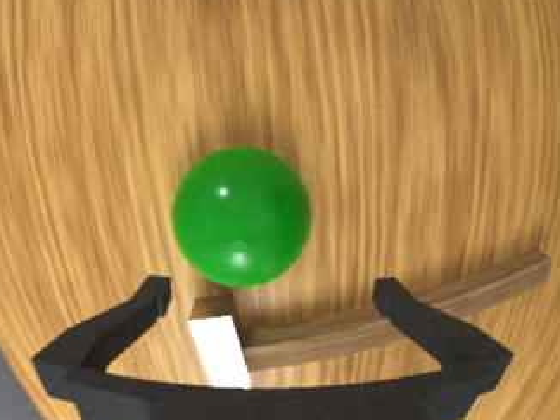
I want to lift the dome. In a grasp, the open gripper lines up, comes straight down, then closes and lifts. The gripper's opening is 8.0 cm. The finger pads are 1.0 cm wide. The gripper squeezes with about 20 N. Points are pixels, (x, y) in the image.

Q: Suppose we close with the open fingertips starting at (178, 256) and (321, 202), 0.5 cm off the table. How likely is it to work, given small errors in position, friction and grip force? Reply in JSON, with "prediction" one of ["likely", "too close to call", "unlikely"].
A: {"prediction": "likely"}
